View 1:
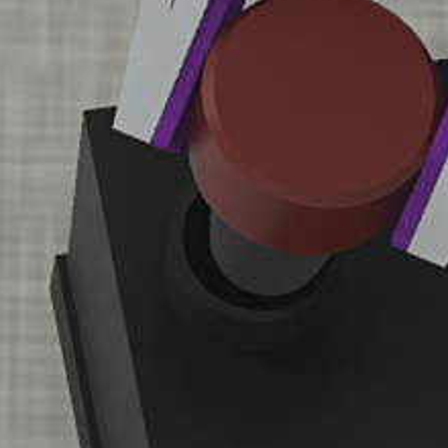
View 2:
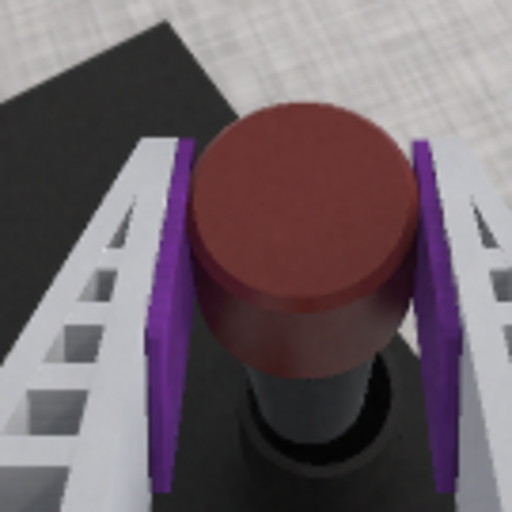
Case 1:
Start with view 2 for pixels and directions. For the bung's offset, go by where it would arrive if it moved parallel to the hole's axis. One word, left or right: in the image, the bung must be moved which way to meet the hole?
right
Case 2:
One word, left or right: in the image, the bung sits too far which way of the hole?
left
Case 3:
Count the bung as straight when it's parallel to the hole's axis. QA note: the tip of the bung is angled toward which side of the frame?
Right
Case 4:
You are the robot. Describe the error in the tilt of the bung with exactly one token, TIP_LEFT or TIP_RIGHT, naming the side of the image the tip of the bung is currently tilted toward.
TIP_RIGHT
